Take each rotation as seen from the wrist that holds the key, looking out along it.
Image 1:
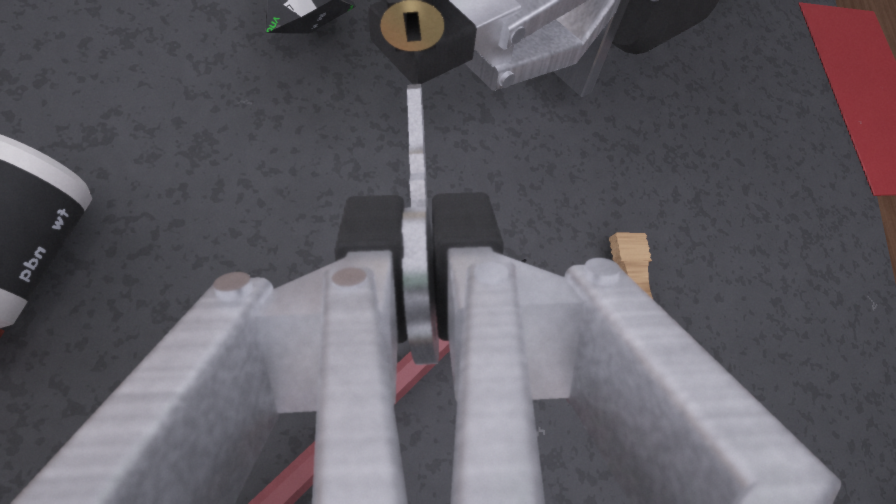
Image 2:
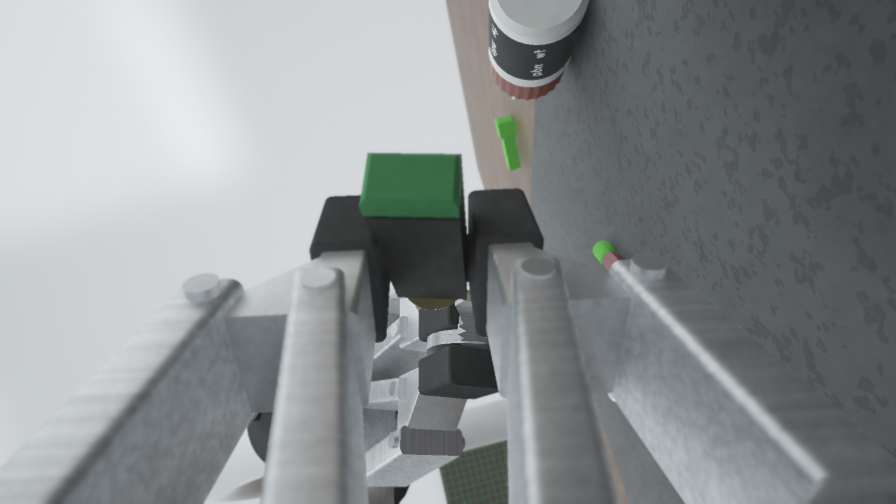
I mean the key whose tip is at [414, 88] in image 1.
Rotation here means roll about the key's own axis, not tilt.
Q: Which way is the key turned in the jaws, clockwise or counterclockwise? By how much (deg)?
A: 5° counterclockwise
